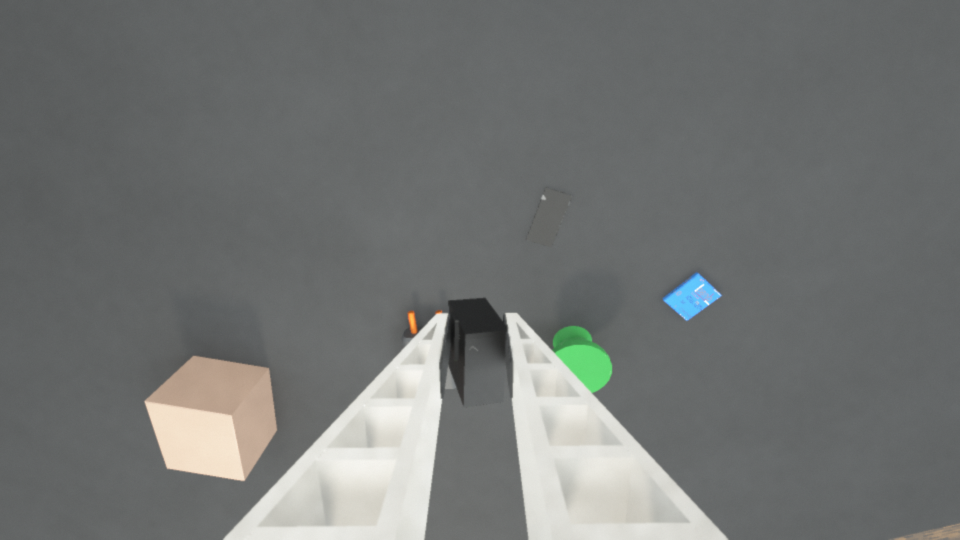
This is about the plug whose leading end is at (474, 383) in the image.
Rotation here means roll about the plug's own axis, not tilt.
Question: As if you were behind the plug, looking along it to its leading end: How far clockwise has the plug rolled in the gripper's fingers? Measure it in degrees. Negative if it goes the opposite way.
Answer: -15
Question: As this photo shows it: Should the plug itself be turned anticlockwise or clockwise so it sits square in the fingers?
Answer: Clockwise
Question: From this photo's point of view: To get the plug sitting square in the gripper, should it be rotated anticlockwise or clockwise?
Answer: Clockwise
